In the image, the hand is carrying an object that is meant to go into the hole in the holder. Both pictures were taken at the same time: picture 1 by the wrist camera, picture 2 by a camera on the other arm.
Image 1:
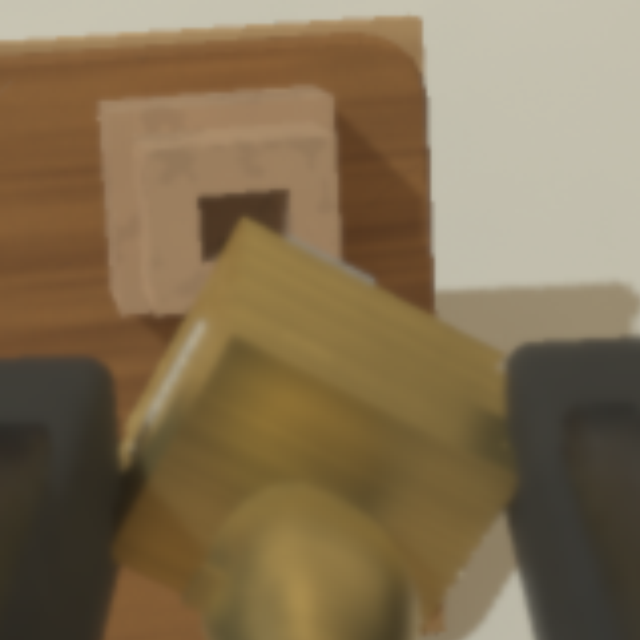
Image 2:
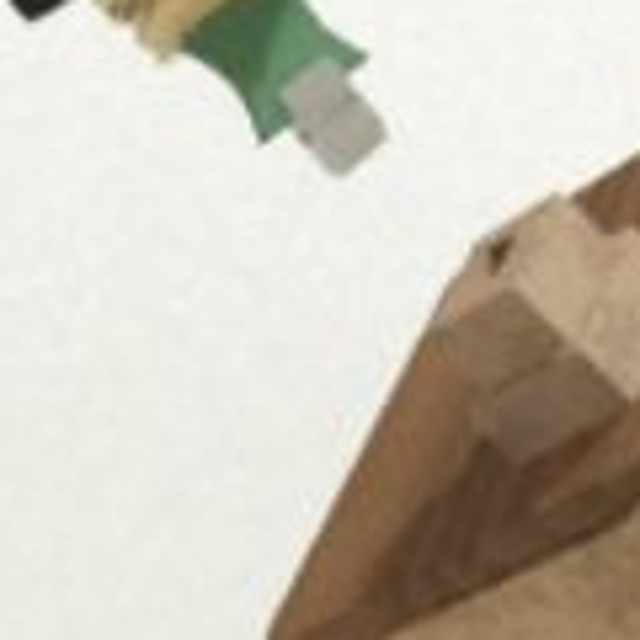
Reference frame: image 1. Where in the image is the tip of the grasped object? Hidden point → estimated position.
x=315, y=278
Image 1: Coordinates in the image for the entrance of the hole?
x=245, y=225
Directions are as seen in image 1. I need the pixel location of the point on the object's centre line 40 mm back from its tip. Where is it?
x=311, y=553
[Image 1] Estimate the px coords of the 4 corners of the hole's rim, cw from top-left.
x=197, y=196, x=289, y=188, x=292, y=254, x=201, y=262
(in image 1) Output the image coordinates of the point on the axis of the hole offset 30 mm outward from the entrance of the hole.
x=332, y=319
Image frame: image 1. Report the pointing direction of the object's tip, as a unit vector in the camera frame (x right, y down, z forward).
[-0.07, -0.20, 0.98]
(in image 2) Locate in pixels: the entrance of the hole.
x=491, y=261
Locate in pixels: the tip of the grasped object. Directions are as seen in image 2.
x=365, y=159
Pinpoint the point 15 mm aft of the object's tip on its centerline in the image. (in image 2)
x=269, y=45
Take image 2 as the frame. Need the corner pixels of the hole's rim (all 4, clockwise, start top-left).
x=486, y=249, x=520, y=228, x=497, y=274, x=462, y=295
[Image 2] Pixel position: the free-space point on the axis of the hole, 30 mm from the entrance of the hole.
x=286, y=59
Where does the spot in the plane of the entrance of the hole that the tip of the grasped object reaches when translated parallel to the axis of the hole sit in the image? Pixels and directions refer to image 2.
x=482, y=275
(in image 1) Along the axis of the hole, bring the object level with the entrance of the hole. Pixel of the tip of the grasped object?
x=268, y=229
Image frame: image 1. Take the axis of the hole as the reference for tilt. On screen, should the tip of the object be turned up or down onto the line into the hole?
down
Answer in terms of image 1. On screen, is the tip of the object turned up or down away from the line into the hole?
up
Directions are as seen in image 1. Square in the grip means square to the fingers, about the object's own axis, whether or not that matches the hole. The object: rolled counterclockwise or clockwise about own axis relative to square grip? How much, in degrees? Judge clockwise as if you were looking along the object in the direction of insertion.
clockwise, 31 degrees
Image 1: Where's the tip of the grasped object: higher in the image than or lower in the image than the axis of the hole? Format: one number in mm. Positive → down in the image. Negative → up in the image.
0.4
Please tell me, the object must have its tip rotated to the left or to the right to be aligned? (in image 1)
To the left.
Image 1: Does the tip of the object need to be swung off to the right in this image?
No.
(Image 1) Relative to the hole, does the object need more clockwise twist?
No.
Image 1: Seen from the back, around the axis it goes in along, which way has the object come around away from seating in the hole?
Clockwise
